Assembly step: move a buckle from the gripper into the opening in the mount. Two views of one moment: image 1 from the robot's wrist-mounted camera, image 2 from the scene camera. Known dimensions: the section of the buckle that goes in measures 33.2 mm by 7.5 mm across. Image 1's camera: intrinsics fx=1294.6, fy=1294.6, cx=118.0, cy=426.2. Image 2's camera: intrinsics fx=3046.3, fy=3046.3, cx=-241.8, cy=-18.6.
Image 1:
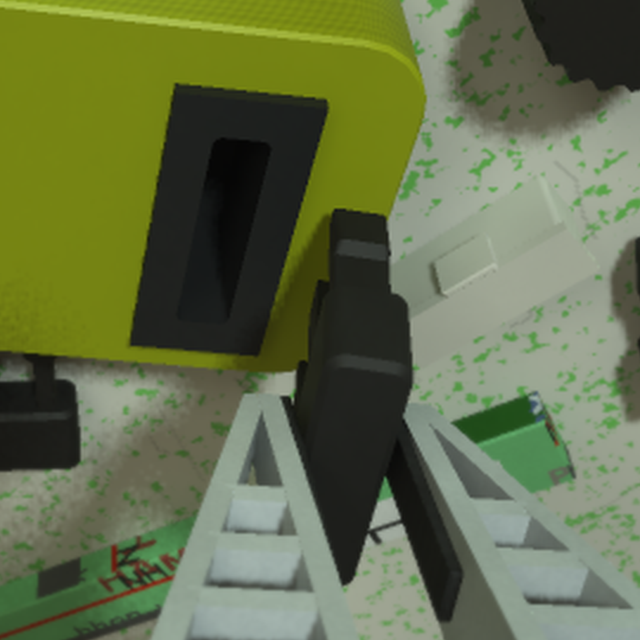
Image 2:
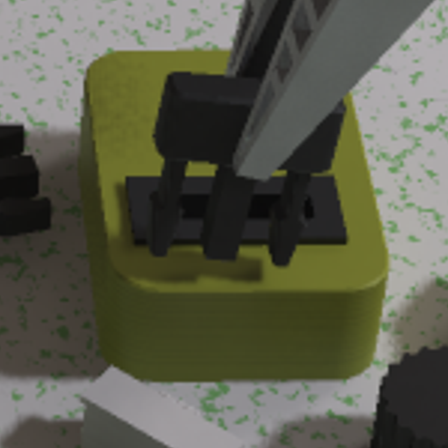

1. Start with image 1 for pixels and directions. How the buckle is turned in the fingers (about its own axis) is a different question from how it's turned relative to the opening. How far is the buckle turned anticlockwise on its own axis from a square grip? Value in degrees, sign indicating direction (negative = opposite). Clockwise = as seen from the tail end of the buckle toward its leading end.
-1
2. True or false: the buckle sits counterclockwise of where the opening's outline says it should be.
True.
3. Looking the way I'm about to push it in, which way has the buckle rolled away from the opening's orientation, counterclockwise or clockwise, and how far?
Counterclockwise, 2°.
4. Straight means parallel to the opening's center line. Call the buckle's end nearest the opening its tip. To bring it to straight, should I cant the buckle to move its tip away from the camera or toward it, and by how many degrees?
Tip toward the camera, 10°
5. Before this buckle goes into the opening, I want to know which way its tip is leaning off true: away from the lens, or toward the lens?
Away from the lens
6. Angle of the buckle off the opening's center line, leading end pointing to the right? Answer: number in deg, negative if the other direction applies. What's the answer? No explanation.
6
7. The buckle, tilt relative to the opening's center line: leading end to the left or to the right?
right
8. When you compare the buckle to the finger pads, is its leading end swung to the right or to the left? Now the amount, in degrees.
right, 8°
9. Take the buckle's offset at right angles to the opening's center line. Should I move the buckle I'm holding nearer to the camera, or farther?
I should move it nearer.
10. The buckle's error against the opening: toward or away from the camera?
Away
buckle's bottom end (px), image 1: (338, 300)
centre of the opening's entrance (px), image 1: (221, 237)
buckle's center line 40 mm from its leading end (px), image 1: (339, 479)
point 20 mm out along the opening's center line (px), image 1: (229, 334)
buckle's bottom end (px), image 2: (217, 251)
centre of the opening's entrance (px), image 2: (235, 206)
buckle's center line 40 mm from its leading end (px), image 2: (256, 92)
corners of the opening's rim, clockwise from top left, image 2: (156, 194), (310, 193), (315, 218), (160, 219)
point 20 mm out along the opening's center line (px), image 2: (243, 137)
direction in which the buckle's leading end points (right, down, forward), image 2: [-0.13, 0.86, 0.49]
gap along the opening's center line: 3.8 mm
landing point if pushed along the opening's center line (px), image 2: (215, 264)
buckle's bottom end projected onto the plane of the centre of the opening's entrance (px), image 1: (335, 282)
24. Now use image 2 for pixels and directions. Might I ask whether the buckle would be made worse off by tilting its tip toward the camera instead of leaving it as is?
Yes
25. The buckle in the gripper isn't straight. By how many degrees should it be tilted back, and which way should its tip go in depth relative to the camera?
10°, tip away from the camera
